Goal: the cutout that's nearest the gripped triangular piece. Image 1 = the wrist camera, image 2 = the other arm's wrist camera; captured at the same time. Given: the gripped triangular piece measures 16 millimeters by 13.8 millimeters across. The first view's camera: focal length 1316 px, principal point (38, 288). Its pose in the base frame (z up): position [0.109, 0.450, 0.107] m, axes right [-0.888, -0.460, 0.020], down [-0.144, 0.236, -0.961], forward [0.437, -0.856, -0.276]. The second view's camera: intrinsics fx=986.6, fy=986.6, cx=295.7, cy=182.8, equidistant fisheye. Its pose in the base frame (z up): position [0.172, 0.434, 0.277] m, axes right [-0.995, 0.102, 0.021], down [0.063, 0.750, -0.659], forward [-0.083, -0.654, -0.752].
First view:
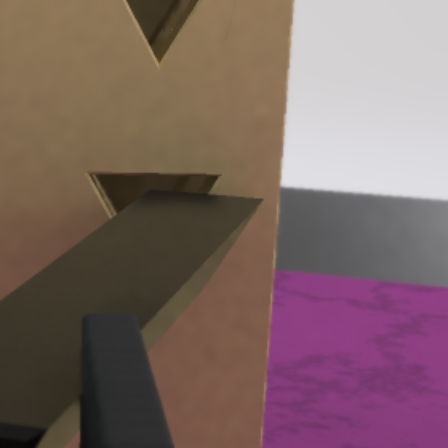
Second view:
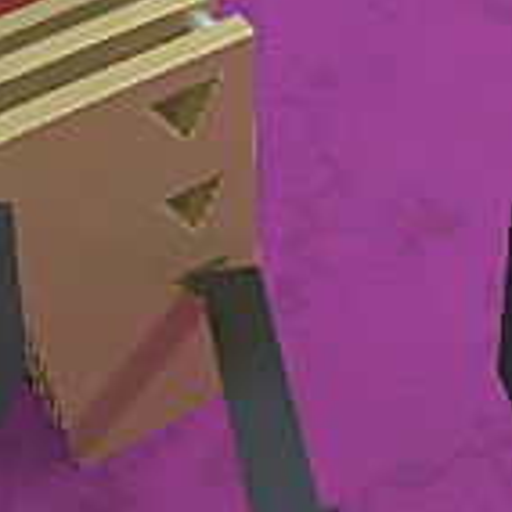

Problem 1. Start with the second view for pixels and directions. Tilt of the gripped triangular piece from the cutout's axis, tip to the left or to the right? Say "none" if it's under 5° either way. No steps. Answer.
Right
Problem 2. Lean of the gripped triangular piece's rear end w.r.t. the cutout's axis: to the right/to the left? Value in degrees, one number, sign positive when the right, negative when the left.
-20.6
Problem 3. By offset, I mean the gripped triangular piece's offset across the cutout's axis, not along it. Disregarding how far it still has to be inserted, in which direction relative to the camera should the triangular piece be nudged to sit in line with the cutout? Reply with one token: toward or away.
toward
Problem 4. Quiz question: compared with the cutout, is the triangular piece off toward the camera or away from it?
Away from it
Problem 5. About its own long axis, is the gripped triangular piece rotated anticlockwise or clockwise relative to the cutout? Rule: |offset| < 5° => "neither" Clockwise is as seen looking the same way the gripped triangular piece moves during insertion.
neither
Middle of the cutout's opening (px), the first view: (152, 212)
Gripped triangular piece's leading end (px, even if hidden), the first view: (206, 225)
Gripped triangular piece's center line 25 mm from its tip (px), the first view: (158, 271)
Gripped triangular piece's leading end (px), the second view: (229, 276)
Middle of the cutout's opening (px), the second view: (200, 280)
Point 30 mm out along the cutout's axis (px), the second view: (262, 362)
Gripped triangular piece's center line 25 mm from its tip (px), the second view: (247, 357)
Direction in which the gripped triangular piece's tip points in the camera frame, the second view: [-0.22, -0.75, 0.62]
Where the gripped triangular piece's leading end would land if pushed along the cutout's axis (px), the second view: (224, 270)
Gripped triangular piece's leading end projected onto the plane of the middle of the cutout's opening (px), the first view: (204, 221)
